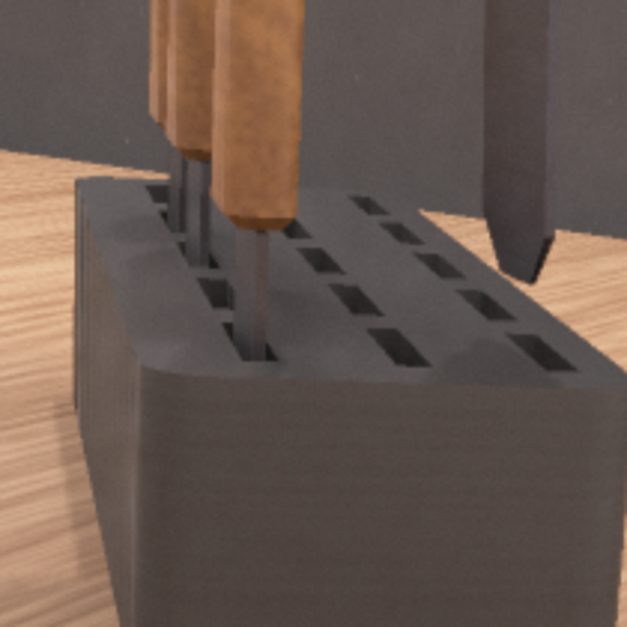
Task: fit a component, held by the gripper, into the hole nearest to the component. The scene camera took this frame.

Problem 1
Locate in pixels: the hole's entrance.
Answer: (540, 352)
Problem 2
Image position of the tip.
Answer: (517, 278)
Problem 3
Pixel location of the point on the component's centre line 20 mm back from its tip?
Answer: (519, 139)
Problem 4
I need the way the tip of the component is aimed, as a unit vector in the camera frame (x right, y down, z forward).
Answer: [-0.03, 0.94, 0.34]
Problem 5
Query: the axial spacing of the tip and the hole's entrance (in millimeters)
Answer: 10.2
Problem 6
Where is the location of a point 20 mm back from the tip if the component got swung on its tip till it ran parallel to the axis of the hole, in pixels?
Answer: (526, 139)
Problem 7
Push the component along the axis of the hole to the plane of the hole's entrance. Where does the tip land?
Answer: (512, 347)
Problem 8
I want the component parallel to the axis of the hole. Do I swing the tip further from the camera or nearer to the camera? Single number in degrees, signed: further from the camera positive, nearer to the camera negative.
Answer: -1
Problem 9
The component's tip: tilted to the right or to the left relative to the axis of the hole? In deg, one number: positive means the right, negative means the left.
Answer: 3
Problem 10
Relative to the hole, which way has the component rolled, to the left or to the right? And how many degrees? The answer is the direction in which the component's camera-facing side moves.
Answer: 8° right
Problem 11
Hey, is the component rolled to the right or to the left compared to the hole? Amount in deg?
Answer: 8° right
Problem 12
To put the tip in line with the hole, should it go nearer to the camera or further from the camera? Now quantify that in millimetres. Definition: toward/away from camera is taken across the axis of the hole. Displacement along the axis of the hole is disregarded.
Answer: Hard to tell from this view: somewhere between 11.0 mm nearer and 0.0 mm. I'd look again from closer, or from another side.
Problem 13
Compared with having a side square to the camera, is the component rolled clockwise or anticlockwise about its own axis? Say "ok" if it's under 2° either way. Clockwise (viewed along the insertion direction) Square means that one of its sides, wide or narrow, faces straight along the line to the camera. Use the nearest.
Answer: anticlockwise
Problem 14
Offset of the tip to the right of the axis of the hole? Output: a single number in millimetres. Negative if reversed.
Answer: -4.2
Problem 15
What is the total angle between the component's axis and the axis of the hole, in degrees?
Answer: 3
